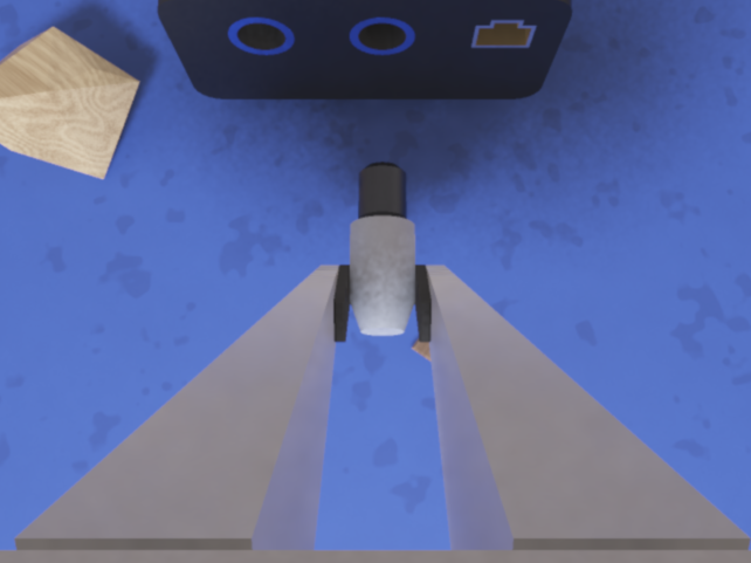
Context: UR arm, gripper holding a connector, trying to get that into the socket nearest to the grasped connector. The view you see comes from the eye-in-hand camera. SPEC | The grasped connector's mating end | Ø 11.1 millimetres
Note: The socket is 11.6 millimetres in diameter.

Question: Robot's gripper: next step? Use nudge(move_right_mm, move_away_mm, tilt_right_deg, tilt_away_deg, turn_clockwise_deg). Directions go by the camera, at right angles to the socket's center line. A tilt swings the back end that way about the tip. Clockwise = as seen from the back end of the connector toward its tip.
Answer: nudge(-0.1, -0.7, 0, 0, 0)
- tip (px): (382, 168)
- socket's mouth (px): (382, 36)
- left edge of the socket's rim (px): (358, 36)
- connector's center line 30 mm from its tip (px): (382, 295)
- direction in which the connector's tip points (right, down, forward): [0.00, -0.97, 0.22]
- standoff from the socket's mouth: 33 mm
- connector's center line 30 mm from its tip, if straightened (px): (382, 295)
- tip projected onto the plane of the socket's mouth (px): (382, 38)
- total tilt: 0 deg
